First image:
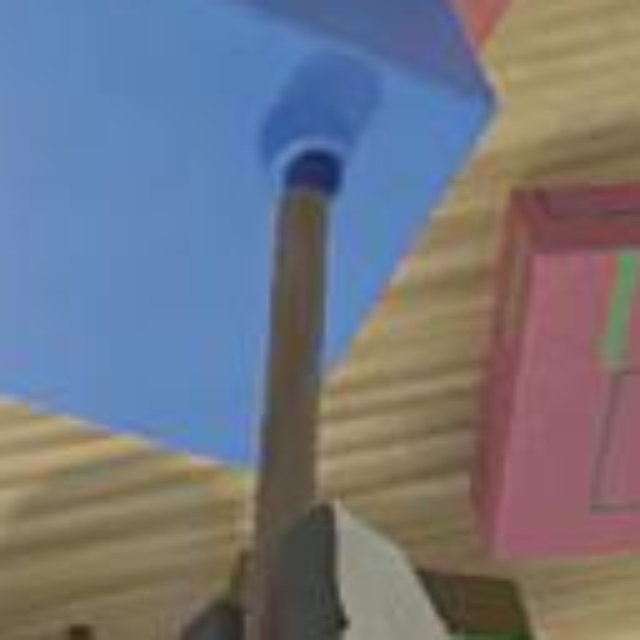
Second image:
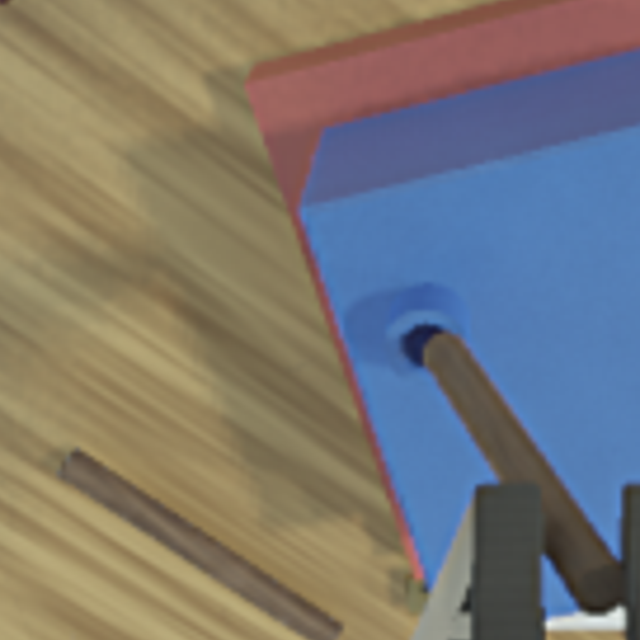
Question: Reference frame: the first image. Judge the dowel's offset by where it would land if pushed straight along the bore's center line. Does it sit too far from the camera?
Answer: Yes.
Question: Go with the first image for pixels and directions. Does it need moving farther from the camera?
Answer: No.
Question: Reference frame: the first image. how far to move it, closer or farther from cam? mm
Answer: closer, 1.6 mm
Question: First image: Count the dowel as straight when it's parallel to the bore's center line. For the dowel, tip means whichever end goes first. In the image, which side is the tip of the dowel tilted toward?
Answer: Right
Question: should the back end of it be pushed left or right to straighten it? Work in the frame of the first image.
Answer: right
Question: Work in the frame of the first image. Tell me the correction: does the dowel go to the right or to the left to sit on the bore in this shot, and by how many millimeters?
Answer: To the right, 1.8 millimeters
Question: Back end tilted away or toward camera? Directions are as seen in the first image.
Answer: away
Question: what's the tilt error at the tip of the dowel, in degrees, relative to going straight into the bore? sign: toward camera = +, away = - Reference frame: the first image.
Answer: +12°
